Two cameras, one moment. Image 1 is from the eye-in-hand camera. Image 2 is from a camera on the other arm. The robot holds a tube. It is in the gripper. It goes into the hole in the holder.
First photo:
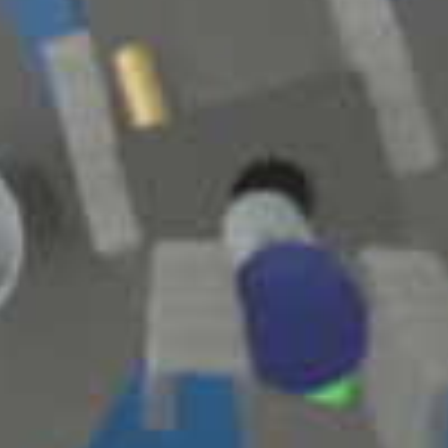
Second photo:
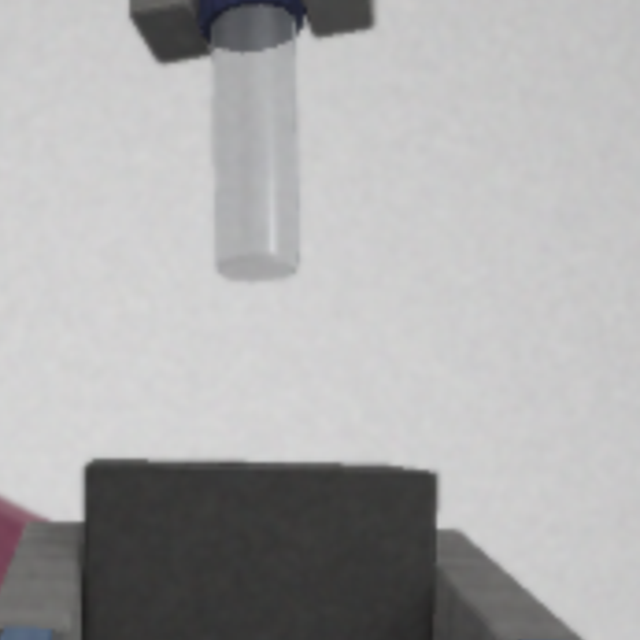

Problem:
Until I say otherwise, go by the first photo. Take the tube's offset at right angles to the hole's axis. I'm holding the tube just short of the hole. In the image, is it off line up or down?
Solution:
down
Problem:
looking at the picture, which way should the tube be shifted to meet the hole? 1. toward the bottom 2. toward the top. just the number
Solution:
2
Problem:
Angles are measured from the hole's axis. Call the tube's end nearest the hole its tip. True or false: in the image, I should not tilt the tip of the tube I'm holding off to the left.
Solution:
True
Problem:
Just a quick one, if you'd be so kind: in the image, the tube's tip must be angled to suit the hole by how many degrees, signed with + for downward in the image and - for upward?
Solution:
+5.8°
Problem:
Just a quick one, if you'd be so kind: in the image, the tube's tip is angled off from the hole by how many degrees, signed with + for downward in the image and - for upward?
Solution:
-5.8°
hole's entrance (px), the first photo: (273,199)
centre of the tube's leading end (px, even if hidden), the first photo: (262,229)
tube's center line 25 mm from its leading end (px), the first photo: (278,270)
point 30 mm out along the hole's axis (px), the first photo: (280,219)
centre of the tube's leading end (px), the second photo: (257,272)
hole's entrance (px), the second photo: (233,463)
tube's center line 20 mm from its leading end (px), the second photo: (255,143)
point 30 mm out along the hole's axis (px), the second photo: (238,264)
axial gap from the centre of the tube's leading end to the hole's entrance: 29.1 mm
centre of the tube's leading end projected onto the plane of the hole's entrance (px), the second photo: (252,464)
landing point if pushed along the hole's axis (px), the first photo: (258,208)
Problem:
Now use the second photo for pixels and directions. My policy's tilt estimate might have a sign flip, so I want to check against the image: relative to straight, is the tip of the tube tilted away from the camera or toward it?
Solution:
The tip is tilted toward the camera.
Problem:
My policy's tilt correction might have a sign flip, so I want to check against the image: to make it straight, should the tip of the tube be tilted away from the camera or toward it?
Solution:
The tip should be tilted away from the camera.
